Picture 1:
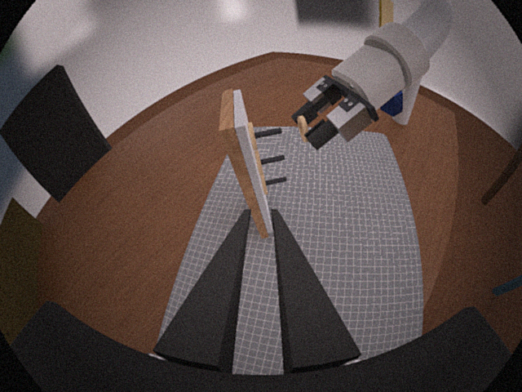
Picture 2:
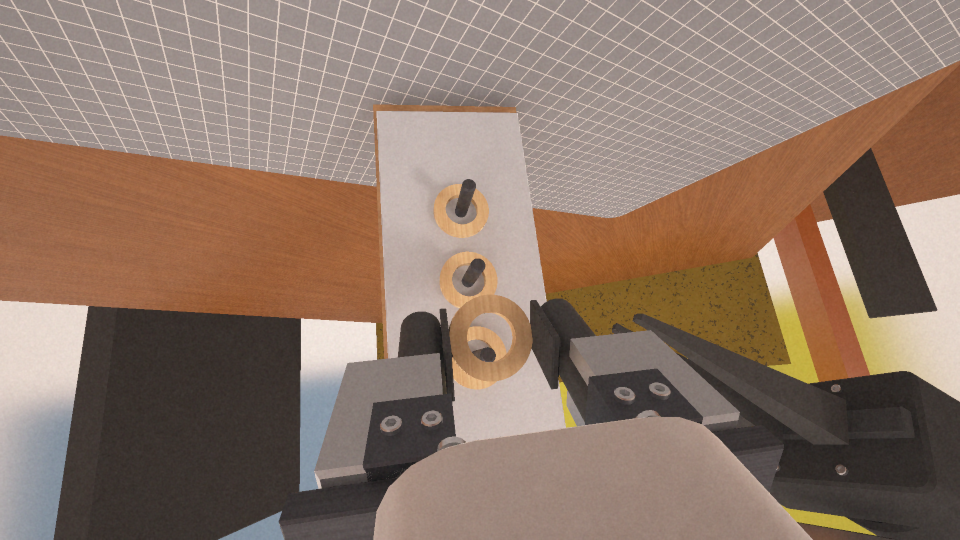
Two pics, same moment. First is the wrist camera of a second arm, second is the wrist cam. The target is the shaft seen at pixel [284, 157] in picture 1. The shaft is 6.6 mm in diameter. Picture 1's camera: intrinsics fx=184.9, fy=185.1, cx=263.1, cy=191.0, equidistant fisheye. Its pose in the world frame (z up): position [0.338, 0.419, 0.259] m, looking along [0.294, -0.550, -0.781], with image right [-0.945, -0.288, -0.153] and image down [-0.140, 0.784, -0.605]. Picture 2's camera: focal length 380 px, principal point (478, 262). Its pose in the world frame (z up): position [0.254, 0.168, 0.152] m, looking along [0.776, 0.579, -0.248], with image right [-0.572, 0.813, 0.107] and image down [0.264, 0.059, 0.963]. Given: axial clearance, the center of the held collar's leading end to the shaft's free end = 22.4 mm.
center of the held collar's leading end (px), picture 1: (301, 129)
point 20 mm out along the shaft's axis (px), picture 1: (300, 154)
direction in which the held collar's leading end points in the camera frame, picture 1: [-0.97, 0.24, 0.09]
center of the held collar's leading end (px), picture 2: (489, 337)
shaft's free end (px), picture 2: (478, 265)
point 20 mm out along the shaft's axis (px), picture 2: (487, 251)
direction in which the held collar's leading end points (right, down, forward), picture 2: [-0.19, 0.20, 0.96]
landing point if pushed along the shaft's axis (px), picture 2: (478, 341)
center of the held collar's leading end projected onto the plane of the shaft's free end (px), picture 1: (281, 133)
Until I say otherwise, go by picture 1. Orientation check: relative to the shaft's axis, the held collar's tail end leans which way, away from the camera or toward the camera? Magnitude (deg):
toward, 3 degrees
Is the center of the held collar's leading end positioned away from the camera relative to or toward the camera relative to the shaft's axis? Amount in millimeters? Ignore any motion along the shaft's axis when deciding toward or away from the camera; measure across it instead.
toward, 17.6 mm
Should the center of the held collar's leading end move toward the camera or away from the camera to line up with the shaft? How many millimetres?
away, 17.6 mm
